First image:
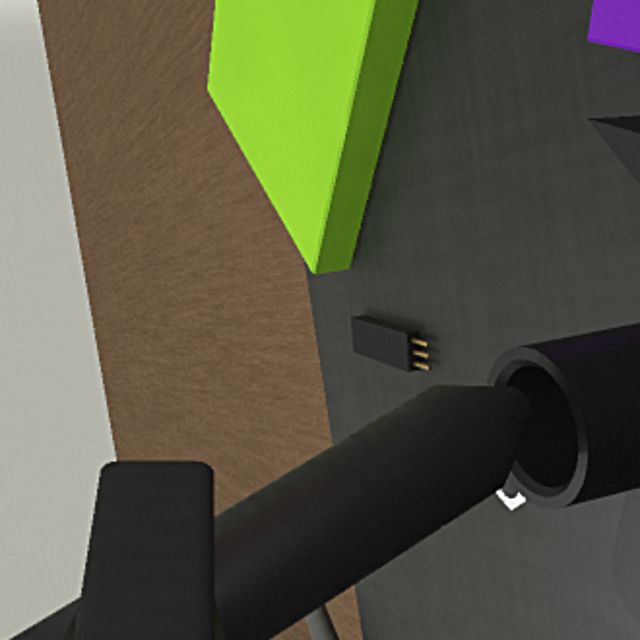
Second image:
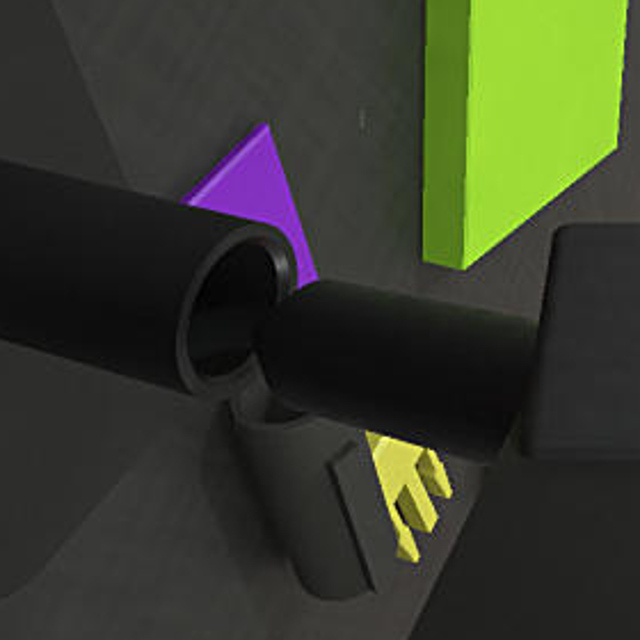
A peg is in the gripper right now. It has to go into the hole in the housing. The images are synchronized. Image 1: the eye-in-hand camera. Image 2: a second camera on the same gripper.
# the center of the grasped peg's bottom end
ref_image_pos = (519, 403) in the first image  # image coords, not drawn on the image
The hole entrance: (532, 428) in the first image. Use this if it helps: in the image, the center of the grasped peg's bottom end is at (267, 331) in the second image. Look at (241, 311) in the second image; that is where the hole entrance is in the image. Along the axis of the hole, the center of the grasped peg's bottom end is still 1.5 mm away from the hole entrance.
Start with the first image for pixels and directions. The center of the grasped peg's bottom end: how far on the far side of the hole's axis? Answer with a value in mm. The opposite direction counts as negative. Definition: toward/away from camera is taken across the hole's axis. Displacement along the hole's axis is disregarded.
-1.3
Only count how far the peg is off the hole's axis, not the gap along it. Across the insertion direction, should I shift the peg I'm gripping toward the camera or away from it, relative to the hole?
I should shift it away from the camera.
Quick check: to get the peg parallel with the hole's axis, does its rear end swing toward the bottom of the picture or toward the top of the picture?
Up
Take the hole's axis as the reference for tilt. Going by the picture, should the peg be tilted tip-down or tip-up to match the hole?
tip-down
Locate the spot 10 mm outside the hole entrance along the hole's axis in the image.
(443, 448)
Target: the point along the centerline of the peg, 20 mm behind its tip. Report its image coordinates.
(355, 505)
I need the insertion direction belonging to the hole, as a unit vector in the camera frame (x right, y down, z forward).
[0.95, -0.18, 0.27]
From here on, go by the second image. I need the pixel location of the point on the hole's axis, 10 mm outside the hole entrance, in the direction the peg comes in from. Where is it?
(335, 336)
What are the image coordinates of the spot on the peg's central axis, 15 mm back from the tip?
(379, 359)
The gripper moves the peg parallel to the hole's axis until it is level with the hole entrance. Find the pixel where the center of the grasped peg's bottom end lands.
(253, 328)
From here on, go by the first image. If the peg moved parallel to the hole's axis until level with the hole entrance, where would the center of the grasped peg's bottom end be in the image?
(532, 400)
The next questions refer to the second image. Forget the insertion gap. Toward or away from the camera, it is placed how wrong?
Too far away from the camera
